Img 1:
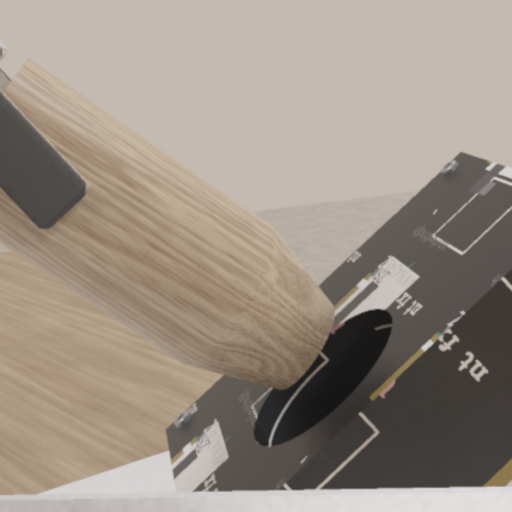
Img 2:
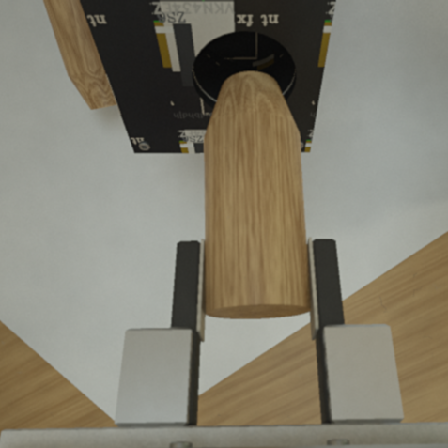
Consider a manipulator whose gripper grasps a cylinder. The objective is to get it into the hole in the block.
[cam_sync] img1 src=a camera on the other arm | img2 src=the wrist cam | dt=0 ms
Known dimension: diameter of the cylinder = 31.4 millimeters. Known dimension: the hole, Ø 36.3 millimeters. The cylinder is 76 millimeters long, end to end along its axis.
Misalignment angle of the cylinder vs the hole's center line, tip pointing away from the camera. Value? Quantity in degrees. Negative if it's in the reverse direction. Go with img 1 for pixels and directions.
+1

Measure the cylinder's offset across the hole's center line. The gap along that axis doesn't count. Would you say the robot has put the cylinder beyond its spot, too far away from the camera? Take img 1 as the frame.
No
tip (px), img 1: (304, 346)
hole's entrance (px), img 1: (322, 375)
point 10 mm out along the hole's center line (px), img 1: (288, 339)
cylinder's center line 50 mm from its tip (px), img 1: (92, 203)
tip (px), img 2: (250, 90)
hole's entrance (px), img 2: (244, 78)
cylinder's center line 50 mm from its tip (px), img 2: (255, 231)
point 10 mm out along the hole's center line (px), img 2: (244, 99)
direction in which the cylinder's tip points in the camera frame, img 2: [-0.04, -0.97, 0.23]
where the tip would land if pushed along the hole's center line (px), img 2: (249, 75)
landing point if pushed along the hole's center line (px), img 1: (329, 372)

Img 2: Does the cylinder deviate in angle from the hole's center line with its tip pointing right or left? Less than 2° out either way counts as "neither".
neither
